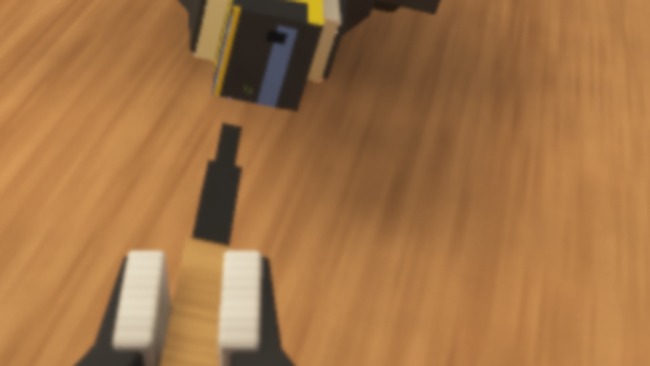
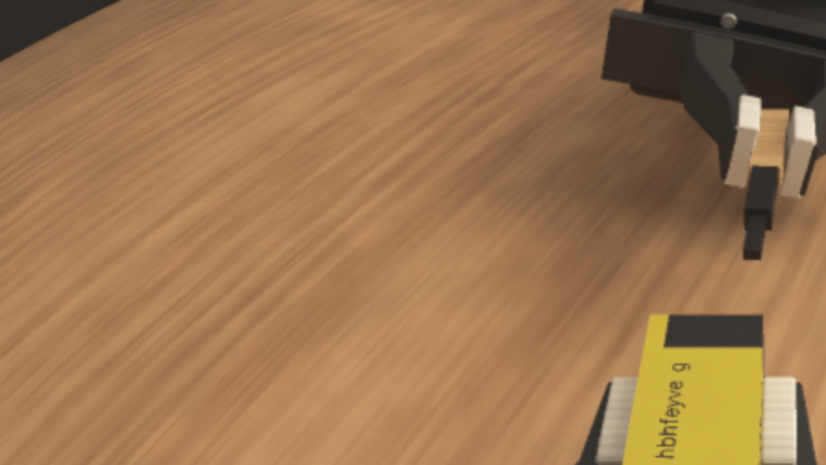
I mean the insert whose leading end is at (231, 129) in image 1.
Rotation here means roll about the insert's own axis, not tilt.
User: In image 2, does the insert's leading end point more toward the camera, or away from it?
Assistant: Toward
